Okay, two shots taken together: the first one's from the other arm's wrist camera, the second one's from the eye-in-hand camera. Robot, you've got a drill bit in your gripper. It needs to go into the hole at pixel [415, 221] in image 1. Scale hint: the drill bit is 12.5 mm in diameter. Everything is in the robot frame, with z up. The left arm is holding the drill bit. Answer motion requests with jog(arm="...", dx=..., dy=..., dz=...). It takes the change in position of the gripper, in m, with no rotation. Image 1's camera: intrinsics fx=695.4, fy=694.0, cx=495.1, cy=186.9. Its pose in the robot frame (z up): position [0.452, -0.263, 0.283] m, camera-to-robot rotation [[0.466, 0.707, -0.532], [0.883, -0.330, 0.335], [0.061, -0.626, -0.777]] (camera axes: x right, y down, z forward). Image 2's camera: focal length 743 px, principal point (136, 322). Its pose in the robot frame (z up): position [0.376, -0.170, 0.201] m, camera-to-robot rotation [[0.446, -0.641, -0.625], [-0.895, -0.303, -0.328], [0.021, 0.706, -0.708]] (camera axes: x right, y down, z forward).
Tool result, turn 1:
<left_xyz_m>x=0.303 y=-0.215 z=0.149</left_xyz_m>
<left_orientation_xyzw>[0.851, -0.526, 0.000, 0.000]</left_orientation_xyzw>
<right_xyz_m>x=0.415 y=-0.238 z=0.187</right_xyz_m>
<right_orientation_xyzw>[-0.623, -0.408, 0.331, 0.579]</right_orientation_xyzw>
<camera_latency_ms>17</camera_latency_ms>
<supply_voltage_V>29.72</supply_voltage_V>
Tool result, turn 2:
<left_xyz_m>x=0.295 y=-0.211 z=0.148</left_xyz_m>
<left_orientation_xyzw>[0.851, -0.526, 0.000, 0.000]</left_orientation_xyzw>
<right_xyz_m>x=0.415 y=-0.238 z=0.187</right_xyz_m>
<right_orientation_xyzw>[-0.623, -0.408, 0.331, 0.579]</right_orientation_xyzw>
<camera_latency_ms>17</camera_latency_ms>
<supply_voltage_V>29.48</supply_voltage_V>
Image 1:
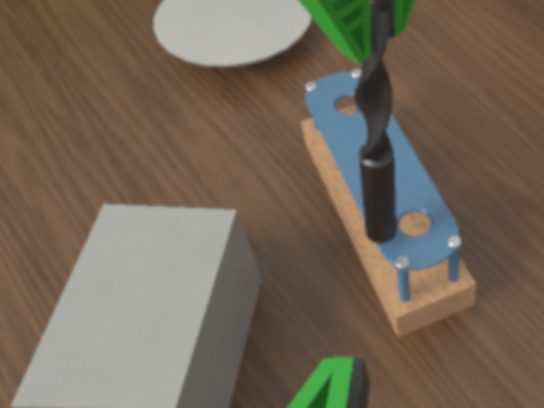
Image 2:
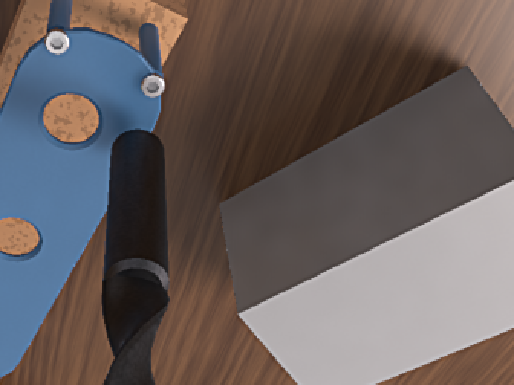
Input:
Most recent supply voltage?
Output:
29.48 V
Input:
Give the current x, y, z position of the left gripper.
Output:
x=0.295 y=-0.211 z=0.148
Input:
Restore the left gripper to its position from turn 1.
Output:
jog(arm="left", dx=0.008, dy=-0.004, dz=0.001)
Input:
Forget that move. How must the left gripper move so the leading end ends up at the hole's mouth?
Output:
jog(arm="left", dx=-0.003, dy=0.016, dz=-0.005)
